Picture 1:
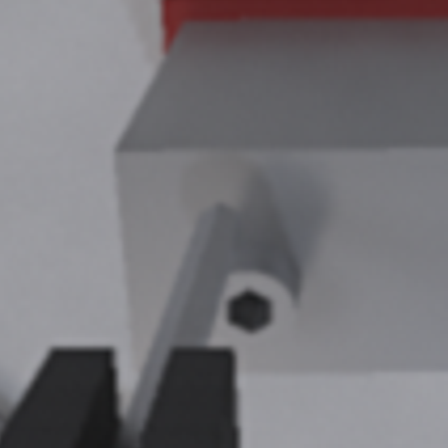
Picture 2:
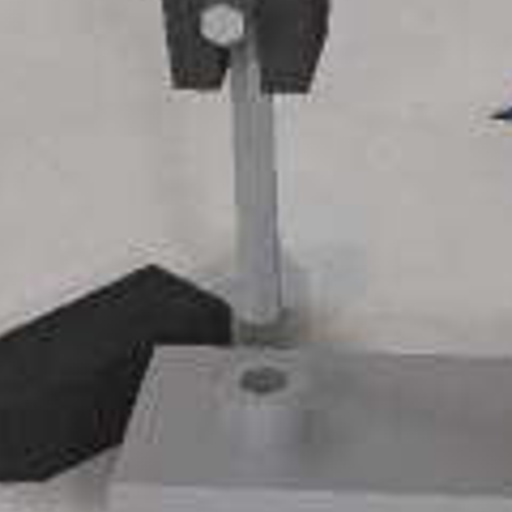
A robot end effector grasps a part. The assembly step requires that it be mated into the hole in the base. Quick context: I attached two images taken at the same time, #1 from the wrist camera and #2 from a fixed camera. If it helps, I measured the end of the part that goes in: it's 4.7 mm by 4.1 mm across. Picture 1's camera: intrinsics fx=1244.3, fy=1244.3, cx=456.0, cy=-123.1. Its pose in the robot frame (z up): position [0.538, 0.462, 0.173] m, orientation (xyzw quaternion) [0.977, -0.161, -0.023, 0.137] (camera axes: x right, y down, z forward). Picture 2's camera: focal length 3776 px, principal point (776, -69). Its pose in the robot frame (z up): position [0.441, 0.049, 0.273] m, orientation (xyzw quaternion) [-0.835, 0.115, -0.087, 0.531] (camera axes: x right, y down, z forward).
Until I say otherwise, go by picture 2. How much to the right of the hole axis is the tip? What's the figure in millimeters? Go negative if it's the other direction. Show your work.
Tip at (260, 315), hole at (263, 380)
Gap along the axis ≈ 1.1 mm
Pushed straight in, it lands at (261, 324)
Its miss has a component of 0.6 px to the left
Scale that way ≈ 9.38 px/mm
Offset = 0.6 / 9.38 = 0.1 mm
=> -0.1
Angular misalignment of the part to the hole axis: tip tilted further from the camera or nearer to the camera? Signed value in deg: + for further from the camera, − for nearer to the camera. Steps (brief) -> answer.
If it were straight, the part would be seen about 59° from end-on
It's seen about 59° from end-on
Its tail end leans 59 - 59 = 0°
=> 0
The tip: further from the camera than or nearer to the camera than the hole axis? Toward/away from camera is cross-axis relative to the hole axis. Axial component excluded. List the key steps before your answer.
Picture 2: tip at (260, 315), hole at (263, 380)
Picture 1: tip at (221, 221), hole at (249, 311)
Let g be the gap along the axis, d the offset away from picture 2's camera, and s the offset to the right in picture 2
s ≈ -0.1 mm
In picture 2 it looks 7.0 mm out along the axis: 0.85 g + 0.52 d = 7.0
In picture 1 it looks -7.8 mm out along the axis: 0.59 g - 0.73 d - 0.35 s = -7.8
Solving: g = 1.1 mm, d = 11.6 mm
=> Further
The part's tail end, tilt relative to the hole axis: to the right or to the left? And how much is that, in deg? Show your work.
Tip at (260, 315)
30 mm back along its center line: (251, 70)
If it were straight, that would be at (251, 70)
The difference has a component of 0.0 px to the left
At about 9.57 px/mm, that's 0.0 / 9.57 = 0.0 mm
Its tail end leans asin(0.0 / 30) = 0° that way
=> 0 degrees
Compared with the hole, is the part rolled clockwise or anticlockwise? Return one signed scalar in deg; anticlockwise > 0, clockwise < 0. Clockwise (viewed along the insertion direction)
-1
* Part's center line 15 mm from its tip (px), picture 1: (191, 311)
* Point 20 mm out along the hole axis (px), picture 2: (257, 216)
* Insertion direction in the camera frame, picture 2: [-0.02, 0.91, 0.42]
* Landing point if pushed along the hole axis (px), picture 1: (223, 215)
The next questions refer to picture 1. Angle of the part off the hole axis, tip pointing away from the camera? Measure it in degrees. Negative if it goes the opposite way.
0
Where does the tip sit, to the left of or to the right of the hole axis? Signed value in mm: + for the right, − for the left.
-5.4
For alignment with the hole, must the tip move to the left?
No
